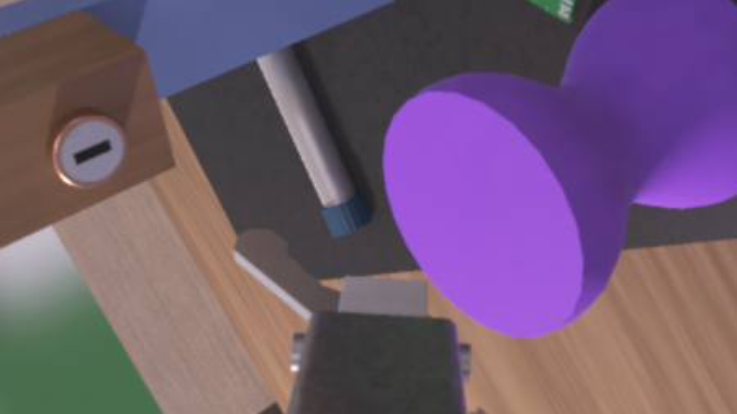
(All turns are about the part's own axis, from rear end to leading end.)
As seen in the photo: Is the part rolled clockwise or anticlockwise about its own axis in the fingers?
anticlockwise

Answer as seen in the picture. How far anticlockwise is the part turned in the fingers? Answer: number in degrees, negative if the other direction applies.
+8

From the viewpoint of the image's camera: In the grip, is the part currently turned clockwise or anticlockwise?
anticlockwise

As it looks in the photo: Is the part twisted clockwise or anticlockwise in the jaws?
anticlockwise
